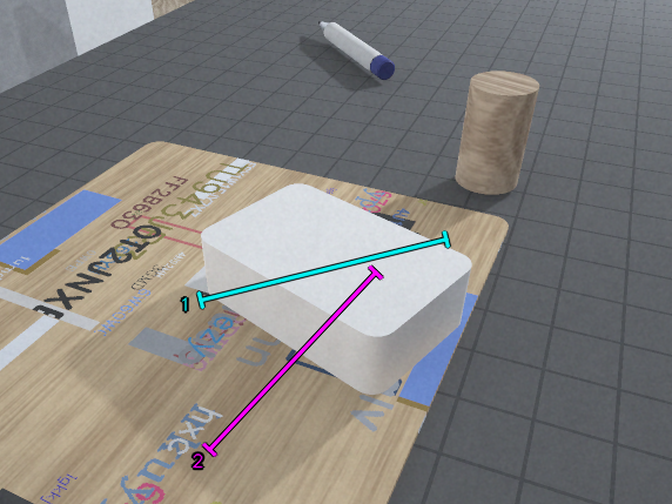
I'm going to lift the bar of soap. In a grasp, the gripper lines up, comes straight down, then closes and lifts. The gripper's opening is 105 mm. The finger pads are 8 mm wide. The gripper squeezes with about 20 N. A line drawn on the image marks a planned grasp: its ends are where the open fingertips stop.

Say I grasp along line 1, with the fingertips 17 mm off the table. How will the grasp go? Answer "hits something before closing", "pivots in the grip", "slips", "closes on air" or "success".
success
